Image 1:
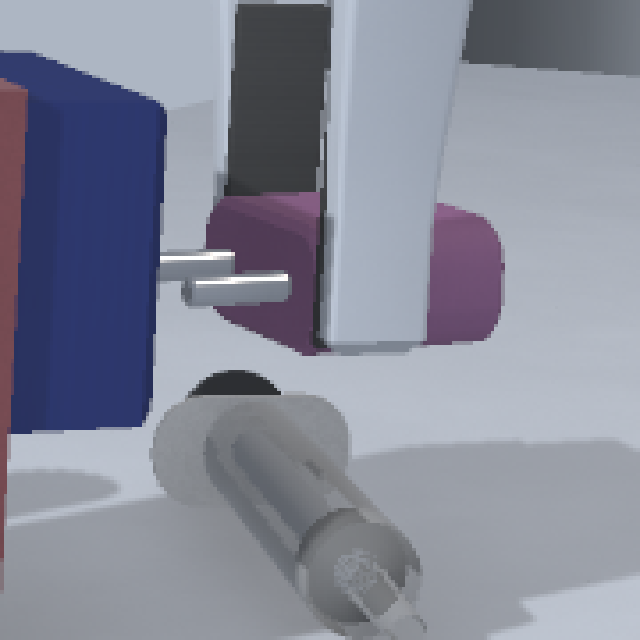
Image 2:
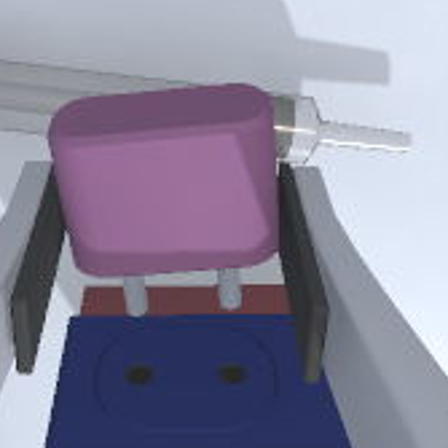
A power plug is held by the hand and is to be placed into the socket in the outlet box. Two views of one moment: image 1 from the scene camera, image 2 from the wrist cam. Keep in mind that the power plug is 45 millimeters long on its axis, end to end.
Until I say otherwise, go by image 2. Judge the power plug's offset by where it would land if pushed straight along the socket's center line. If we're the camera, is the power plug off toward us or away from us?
away from us
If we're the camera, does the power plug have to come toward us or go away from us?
toward us
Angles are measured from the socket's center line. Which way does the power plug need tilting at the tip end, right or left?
Left
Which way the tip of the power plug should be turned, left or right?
It should be turned to the left.
